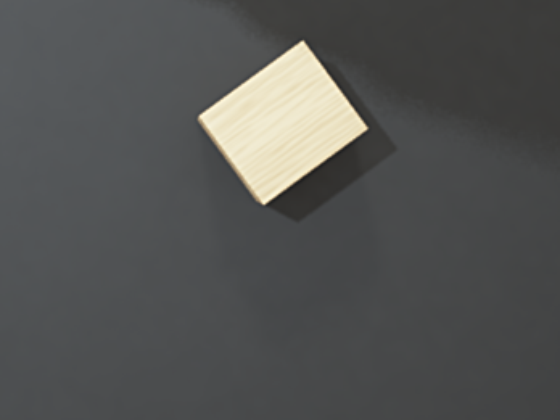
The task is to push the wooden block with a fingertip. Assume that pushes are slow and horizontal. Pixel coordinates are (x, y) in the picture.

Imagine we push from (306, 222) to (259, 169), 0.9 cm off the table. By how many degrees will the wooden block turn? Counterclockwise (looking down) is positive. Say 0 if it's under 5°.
-24
